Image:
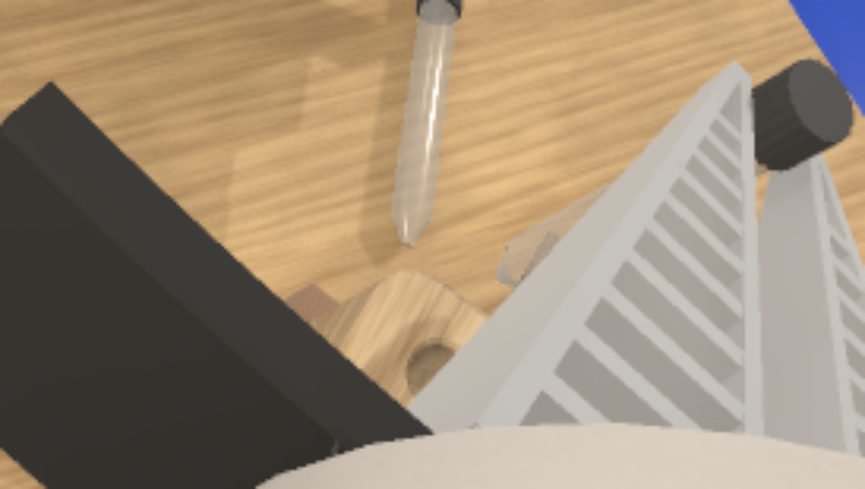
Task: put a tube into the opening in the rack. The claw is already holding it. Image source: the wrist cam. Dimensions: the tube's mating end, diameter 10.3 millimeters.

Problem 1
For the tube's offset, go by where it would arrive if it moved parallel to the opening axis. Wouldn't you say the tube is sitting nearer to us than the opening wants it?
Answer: No

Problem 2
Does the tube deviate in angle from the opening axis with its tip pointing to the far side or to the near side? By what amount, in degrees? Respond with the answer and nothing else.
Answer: near side, 1°

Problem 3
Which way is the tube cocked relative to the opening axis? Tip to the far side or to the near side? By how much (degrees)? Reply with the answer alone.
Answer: near side, 1°

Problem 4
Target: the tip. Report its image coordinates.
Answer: (502,277)

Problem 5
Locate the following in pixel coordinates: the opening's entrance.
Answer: (442,376)

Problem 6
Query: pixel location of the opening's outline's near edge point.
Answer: (414,389)

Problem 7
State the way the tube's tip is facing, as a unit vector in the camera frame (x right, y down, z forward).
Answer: [-0.60, 0.39, 0.69]

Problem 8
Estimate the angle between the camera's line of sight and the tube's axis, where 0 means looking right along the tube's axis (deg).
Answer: 36°

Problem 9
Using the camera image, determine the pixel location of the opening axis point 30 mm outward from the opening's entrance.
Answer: (524,342)

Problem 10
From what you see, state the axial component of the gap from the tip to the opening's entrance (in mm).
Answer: 11.1 mm

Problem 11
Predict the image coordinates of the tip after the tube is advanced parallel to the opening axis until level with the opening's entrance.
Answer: (473,291)

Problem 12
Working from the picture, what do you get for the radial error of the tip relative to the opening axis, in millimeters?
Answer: 19.3 mm
